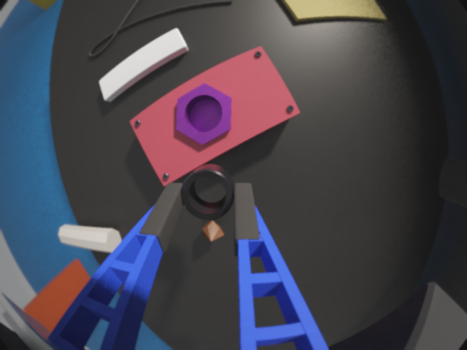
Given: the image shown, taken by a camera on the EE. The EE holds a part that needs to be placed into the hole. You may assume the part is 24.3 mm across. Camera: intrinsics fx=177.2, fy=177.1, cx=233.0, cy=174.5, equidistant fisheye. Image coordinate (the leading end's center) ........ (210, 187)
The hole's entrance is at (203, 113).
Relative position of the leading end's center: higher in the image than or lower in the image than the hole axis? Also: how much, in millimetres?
42.0 mm lower
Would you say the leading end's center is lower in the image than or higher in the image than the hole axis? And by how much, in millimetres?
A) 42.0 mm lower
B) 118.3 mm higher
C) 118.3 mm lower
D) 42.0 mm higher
A
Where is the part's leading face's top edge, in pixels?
(210, 164)
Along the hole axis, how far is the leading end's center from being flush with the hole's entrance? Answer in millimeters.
Hard to tell from nearly end-on: about 20 to 33 mm. A look from the side would help.
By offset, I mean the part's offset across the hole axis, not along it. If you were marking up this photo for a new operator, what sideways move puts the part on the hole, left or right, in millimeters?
Left, 7.5 mm
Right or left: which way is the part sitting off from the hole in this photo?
right
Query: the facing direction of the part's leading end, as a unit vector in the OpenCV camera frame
[0.00, -0.21, 0.98]
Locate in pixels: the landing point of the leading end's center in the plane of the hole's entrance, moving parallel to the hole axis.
(215, 177)
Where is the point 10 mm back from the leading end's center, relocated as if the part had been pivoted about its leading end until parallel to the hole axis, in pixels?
(208, 192)
